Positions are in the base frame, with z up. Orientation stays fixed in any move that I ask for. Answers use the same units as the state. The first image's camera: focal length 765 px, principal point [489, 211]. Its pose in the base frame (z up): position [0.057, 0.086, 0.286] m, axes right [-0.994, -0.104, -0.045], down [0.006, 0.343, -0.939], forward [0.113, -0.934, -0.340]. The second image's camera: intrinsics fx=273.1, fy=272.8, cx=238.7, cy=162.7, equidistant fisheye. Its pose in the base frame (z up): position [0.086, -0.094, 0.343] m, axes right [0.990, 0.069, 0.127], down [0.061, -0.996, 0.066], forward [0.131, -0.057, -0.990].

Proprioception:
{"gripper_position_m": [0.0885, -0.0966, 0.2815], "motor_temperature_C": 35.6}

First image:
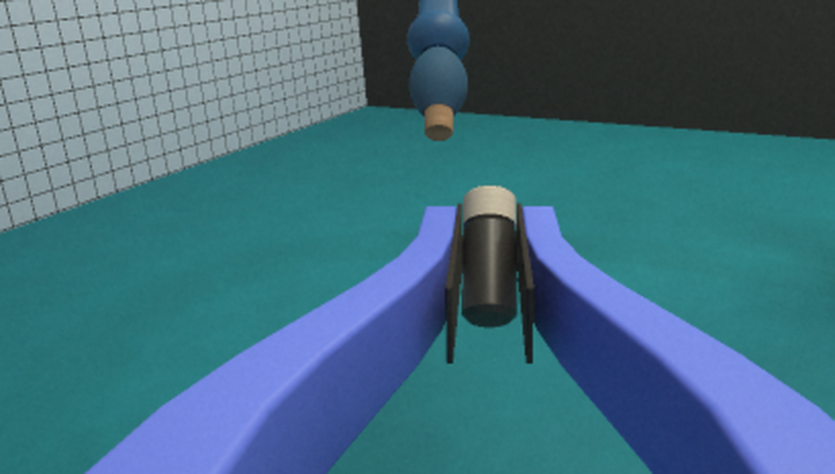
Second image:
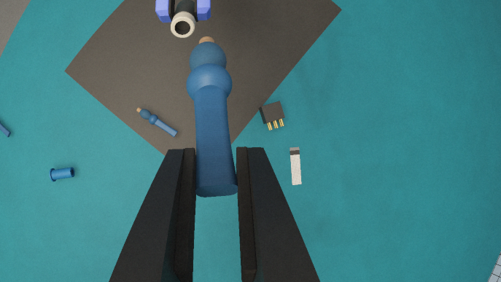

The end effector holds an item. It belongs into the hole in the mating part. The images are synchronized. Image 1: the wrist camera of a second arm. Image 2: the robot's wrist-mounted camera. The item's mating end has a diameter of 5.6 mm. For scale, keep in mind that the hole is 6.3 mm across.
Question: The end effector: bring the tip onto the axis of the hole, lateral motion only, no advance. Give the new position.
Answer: [0.0787, -0.0976, 0.2810]
